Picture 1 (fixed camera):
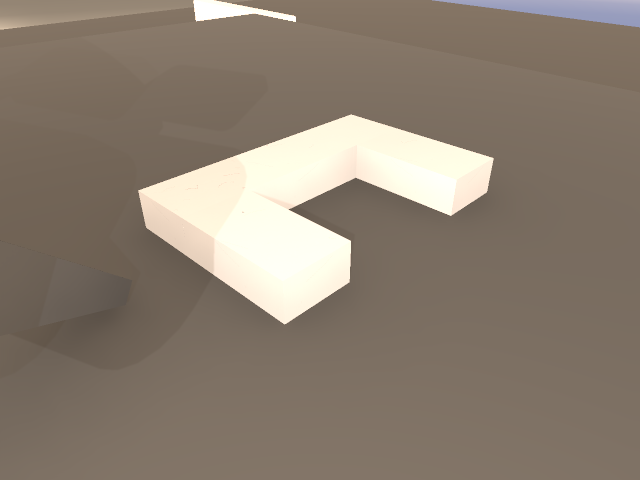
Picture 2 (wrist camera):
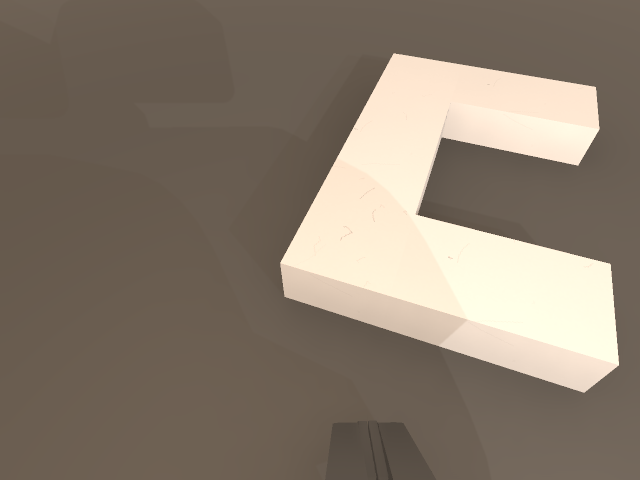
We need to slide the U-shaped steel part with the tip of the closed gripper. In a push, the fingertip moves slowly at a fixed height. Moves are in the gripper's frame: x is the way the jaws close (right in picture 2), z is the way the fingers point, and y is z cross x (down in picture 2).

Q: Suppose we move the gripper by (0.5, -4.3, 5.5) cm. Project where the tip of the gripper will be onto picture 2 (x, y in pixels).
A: (366, 208)

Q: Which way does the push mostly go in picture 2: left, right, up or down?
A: up

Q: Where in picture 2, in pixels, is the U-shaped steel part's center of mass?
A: (441, 171)

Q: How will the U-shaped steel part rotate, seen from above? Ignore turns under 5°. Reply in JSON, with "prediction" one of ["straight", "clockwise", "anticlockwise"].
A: {"prediction": "clockwise"}

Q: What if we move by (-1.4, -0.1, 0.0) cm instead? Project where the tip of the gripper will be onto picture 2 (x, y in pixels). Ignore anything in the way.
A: (304, 430)
